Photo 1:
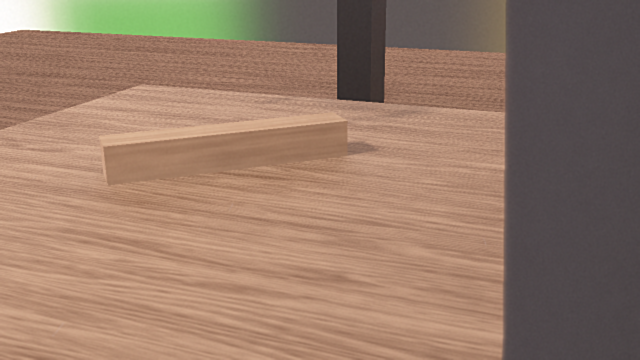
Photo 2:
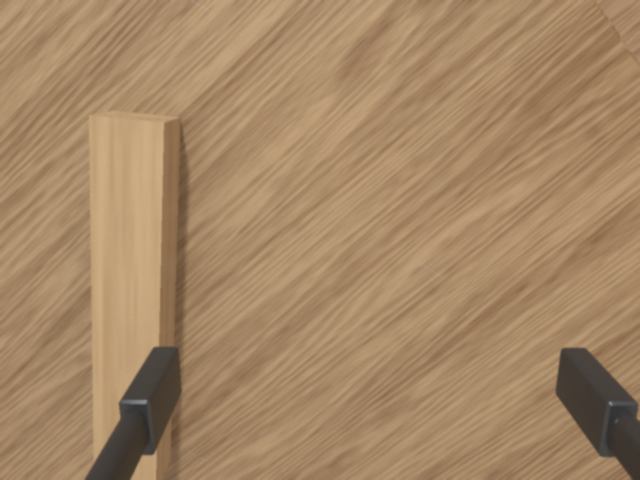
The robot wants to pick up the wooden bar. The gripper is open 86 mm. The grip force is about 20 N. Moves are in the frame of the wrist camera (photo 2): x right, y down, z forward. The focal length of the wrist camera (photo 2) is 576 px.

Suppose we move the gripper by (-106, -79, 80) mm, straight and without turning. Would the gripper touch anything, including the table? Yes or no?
No

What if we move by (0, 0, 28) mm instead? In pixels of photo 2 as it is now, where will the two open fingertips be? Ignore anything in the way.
(205, 347) and (515, 348)

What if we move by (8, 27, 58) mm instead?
(248, 411) and (509, 412)

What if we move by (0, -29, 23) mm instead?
(201, 244) and (521, 245)
